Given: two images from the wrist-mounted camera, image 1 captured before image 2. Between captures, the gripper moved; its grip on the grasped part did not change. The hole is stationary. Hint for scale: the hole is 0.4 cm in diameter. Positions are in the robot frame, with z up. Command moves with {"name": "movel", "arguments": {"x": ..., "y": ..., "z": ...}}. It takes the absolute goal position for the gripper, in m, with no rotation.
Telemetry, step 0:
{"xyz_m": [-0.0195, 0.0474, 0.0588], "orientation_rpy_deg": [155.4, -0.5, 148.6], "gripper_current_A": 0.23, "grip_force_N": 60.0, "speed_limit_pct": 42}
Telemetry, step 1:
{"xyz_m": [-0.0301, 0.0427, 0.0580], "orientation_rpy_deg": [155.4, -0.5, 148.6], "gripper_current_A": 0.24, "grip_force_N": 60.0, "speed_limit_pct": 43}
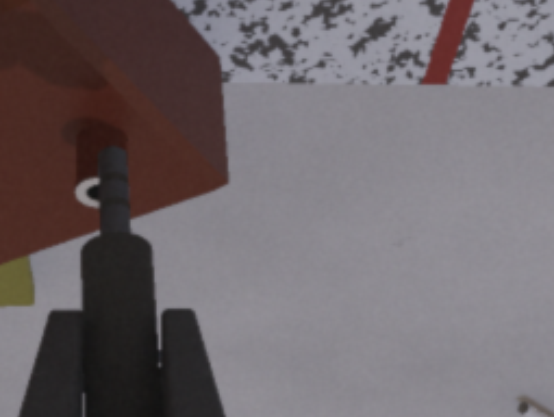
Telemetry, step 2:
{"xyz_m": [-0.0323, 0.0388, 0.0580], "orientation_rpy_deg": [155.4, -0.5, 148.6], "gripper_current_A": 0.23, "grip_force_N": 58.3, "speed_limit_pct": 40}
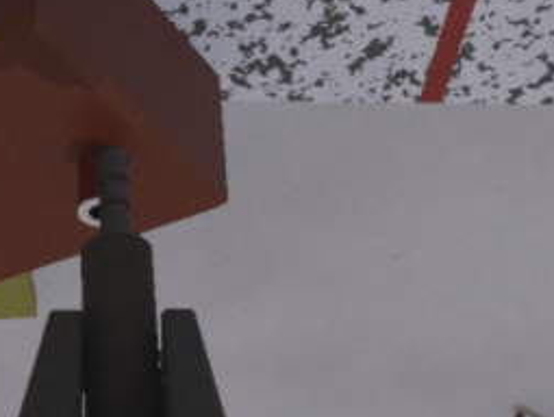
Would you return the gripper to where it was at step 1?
{"name": "movel", "arguments": {"x": -0.0301, "y": 0.0427, "z": 0.0580}}
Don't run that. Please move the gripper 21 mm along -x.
{"name": "movel", "arguments": {"x": -0.0533, "y": 0.0388, "z": 0.0580}}
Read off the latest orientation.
[155.4, -0.5, 148.6]
